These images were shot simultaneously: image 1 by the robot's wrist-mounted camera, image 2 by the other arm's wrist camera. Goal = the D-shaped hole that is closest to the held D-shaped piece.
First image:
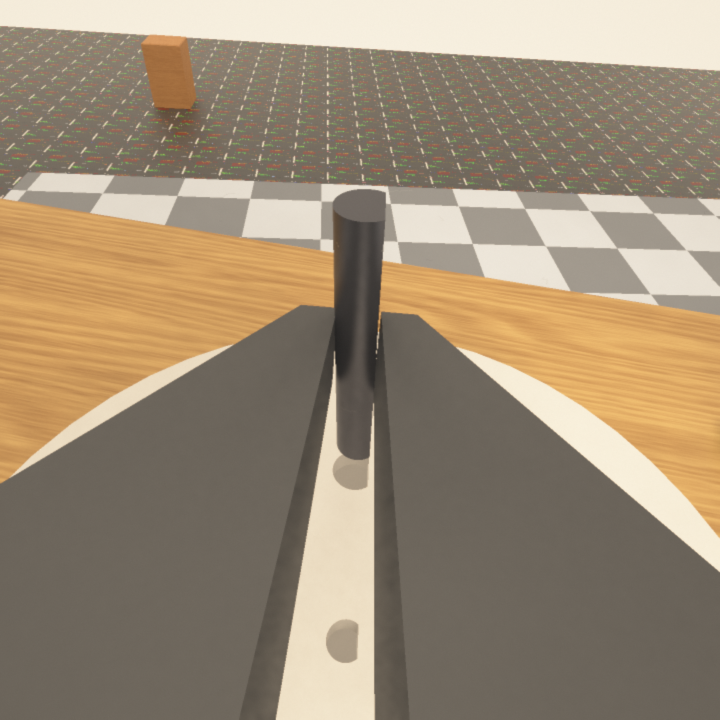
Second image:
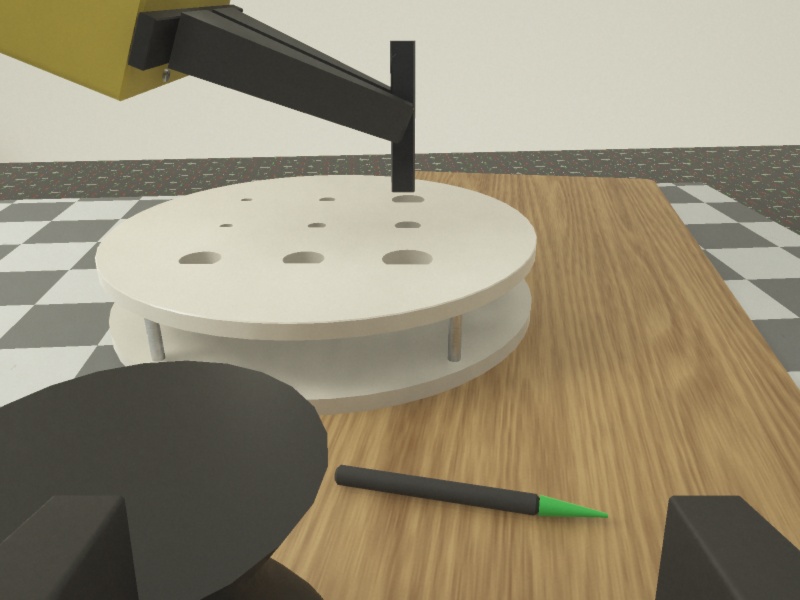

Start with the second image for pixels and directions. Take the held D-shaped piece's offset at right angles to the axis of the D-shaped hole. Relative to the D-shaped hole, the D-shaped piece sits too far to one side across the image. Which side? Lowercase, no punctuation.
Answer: left

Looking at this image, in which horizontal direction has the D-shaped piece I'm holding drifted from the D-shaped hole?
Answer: To the left.

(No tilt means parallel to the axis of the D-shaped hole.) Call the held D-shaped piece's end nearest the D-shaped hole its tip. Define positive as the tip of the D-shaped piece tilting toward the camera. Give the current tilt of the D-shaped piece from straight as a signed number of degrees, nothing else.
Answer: 2

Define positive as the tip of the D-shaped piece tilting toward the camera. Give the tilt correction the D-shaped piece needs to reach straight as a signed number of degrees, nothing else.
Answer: -2

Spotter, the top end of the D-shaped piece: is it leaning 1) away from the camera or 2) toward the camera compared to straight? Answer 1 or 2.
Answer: 1
